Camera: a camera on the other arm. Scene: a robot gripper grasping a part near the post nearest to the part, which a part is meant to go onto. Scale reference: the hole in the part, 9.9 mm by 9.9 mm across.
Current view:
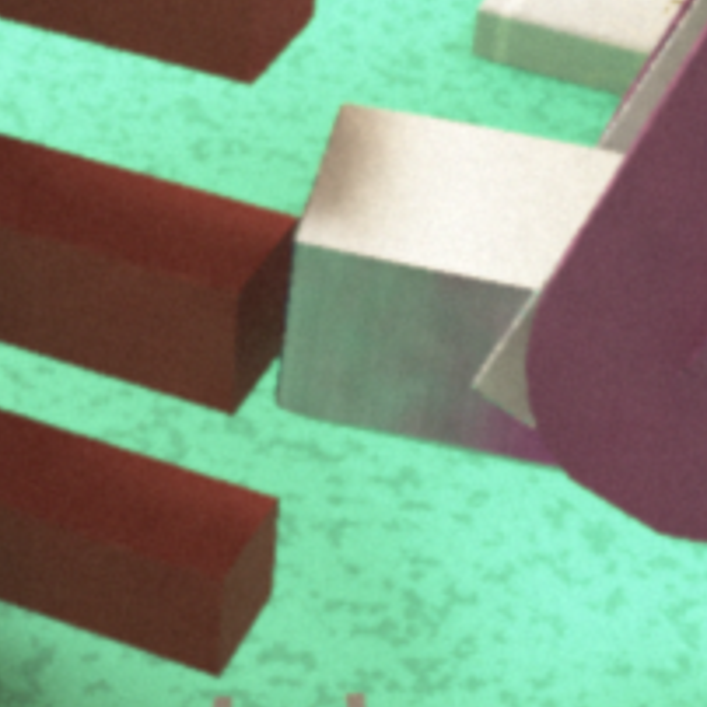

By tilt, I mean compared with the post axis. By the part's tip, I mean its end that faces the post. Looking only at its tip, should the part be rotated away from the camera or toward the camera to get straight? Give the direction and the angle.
Away from the camera, 6.1°
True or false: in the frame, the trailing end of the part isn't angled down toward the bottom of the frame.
True
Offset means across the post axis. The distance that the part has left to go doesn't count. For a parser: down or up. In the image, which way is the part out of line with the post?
up
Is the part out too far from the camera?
No
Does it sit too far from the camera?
No.
